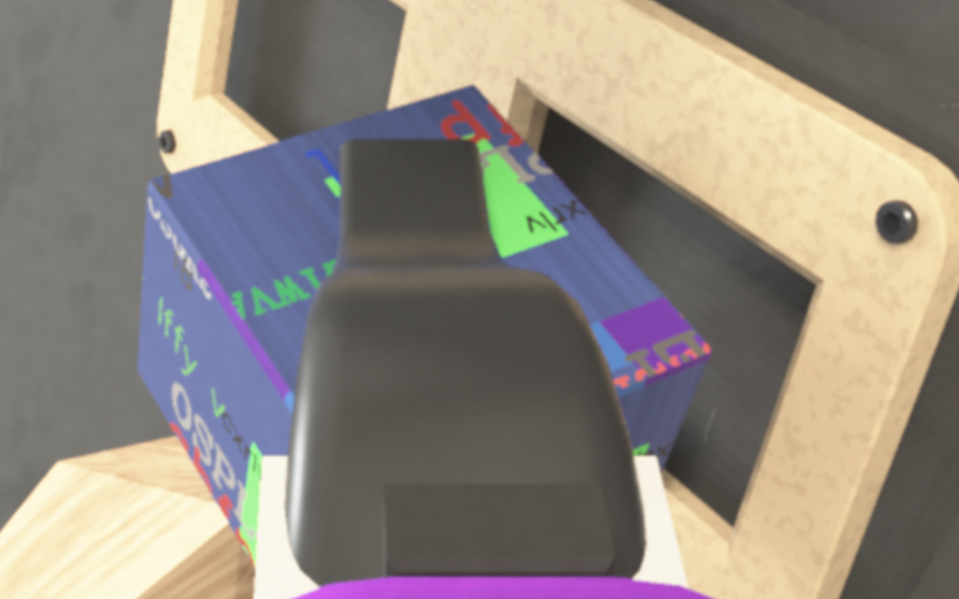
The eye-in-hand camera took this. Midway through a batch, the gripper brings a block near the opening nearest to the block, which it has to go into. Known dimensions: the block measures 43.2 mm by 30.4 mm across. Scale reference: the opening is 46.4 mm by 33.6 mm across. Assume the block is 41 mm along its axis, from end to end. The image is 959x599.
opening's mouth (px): [614, 311]
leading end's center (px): [557, 302]
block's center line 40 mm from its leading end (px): [242, 420]
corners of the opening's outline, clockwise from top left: [523, 98], [804, 287], [716, 547], [467, 330]
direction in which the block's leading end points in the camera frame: [0.86, -0.27, 0.43]
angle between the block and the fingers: 60°
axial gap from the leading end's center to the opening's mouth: 10 mm
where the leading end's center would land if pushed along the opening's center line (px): [621, 289]
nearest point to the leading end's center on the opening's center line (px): [551, 325]
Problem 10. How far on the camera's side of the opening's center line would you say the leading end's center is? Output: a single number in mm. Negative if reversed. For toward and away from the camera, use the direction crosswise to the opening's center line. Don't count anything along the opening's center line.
2
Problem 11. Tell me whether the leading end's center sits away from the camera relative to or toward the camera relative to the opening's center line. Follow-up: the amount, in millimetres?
toward, 2 mm
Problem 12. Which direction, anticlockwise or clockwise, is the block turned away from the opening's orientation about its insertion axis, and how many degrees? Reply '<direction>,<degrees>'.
clockwise,13
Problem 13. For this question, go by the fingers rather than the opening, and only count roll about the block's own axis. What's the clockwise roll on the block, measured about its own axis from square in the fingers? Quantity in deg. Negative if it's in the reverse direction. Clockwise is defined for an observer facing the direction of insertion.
13
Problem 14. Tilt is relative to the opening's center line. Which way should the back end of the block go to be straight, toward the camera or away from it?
Toward the camera, by 9°.
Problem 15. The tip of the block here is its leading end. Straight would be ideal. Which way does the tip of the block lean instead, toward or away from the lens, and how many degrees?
Toward the lens, 9°
